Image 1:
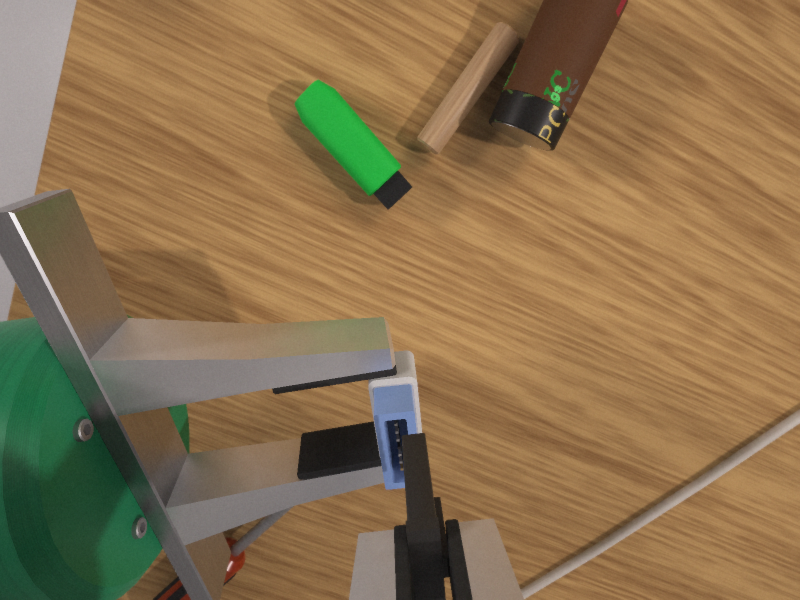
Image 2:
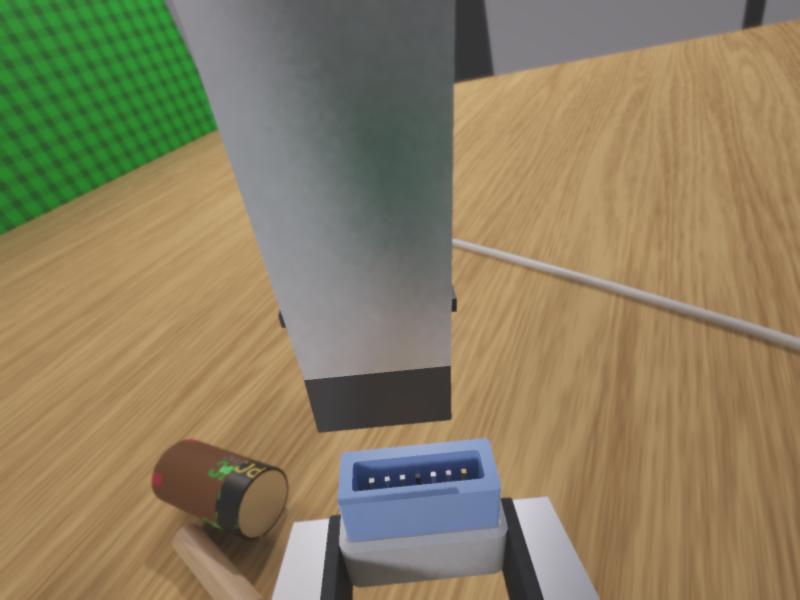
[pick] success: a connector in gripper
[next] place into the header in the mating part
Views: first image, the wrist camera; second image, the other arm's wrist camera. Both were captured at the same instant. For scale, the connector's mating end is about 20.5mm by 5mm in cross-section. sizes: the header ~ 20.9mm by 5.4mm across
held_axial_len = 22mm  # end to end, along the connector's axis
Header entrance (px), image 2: (417, 469)
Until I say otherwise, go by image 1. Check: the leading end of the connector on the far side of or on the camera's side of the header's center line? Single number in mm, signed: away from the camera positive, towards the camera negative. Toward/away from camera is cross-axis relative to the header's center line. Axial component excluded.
-4.4
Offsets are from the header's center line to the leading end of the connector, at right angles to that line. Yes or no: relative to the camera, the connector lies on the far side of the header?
No
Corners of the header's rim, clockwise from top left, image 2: (353, 462), (478, 449), (485, 478), (351, 491)
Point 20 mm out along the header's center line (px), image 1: (403, 528)
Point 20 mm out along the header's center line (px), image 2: (408, 378)
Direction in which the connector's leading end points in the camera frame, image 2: [0.07, 0.84, 0.55]
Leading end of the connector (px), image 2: (384, 415)
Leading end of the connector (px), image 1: (417, 467)
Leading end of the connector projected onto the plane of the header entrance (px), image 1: (414, 437)
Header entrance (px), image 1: (399, 452)
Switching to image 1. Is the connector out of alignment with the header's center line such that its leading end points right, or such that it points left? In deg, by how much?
0 deg
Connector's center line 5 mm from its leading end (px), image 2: (381, 392)
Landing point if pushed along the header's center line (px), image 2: (390, 451)
